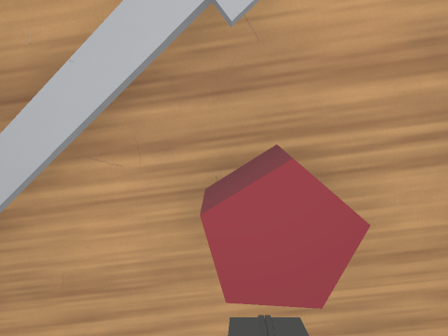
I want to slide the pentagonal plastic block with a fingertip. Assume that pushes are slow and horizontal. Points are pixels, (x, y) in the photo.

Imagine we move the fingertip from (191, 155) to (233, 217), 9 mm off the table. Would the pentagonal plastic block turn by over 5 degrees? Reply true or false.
true
